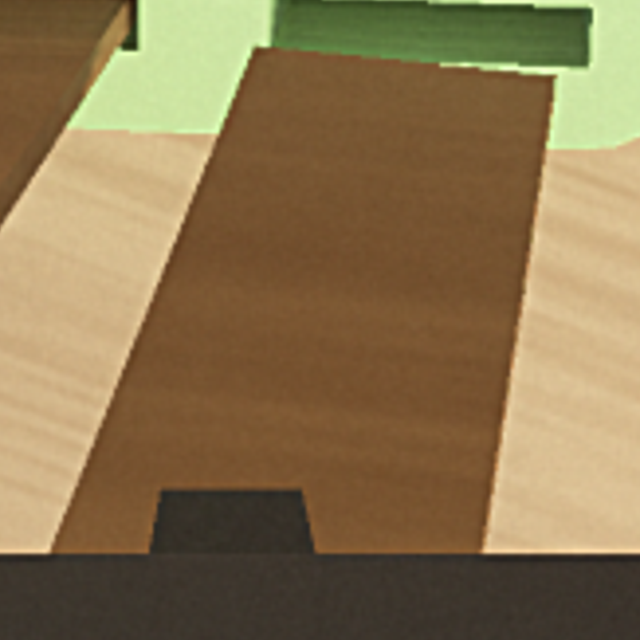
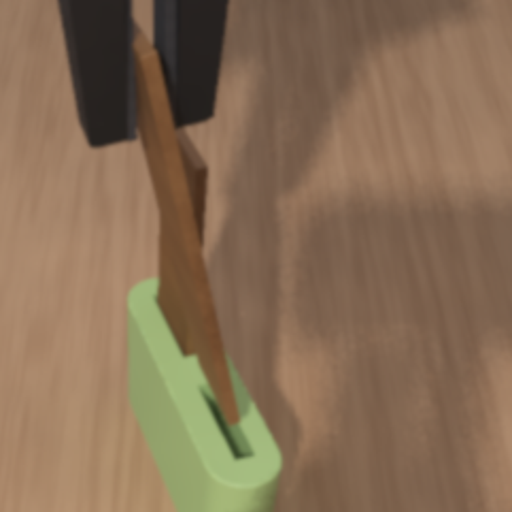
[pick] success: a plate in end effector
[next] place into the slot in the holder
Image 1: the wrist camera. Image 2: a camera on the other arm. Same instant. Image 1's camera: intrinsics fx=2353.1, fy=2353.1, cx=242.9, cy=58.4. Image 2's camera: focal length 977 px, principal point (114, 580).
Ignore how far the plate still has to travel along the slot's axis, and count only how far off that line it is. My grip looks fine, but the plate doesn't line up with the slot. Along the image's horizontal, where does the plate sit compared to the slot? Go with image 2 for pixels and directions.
To the left of it.

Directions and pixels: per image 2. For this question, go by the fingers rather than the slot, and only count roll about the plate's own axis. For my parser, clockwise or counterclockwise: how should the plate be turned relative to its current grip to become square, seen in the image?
counterclockwise

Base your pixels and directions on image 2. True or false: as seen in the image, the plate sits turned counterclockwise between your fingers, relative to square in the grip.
False

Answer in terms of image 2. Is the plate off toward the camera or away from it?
away

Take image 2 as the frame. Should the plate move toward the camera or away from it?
toward

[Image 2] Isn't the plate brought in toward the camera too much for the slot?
No

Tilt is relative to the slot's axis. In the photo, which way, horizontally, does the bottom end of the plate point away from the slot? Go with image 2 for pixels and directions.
Right

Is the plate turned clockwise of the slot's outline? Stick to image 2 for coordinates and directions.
Yes.

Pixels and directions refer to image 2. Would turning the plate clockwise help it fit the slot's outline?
No.

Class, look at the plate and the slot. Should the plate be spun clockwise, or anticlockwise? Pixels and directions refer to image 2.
anticlockwise
